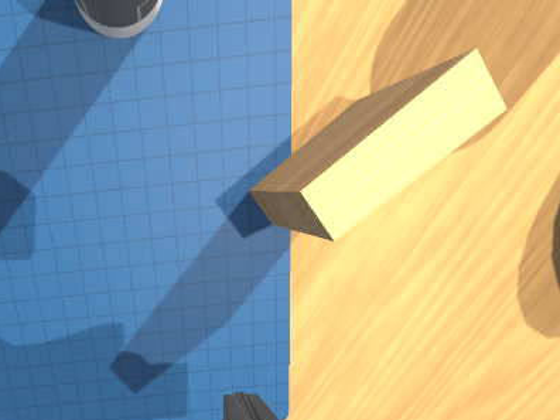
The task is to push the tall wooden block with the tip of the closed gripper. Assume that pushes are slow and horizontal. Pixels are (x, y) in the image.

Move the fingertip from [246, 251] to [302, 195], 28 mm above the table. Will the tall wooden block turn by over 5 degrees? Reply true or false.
false
